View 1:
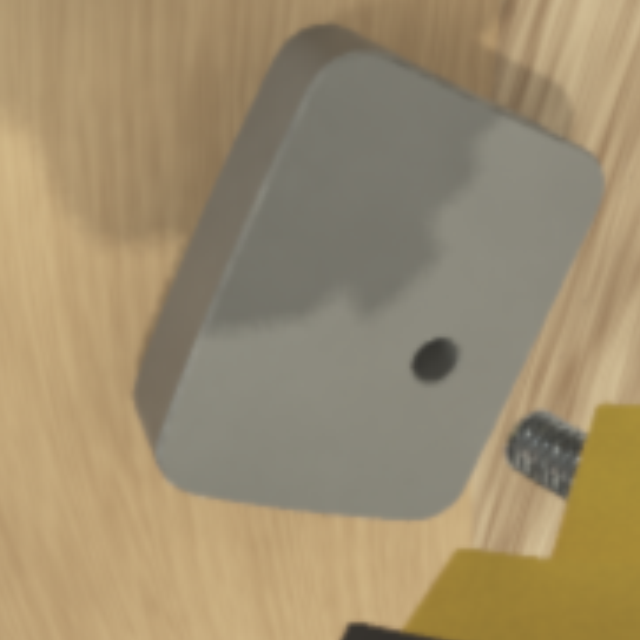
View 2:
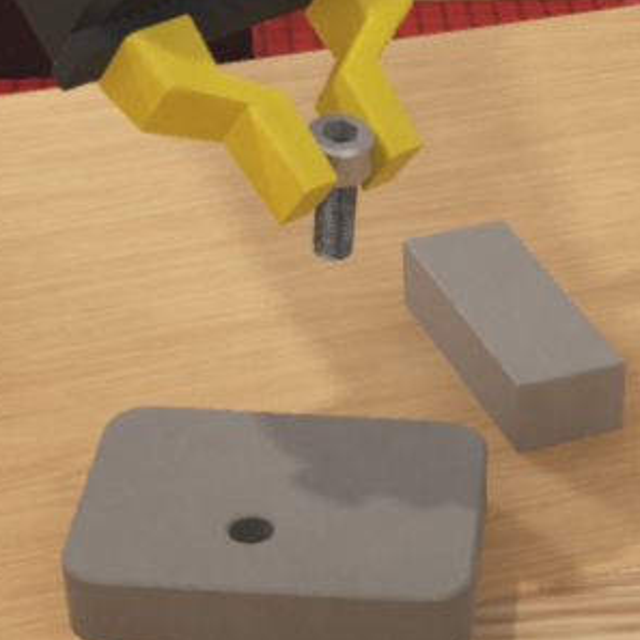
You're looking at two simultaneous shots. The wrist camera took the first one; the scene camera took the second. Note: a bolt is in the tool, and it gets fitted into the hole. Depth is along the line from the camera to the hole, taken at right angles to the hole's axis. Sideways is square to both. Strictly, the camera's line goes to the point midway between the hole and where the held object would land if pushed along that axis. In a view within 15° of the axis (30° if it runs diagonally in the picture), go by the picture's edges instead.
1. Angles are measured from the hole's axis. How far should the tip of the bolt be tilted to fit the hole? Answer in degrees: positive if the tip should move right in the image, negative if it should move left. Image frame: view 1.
+10°
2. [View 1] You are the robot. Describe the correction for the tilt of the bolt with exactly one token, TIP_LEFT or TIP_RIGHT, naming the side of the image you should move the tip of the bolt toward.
TIP_RIGHT
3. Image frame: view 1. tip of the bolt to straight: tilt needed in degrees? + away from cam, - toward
+6°
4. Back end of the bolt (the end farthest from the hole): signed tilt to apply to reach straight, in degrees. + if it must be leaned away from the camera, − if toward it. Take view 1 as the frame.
-6°
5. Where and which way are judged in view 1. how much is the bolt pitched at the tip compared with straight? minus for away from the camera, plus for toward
+6°
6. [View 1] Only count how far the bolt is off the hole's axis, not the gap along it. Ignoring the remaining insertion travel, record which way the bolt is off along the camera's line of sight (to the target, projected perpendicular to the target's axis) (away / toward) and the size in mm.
Toward, 37 mm
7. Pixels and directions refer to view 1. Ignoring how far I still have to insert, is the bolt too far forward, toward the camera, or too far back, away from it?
It's too far forward.
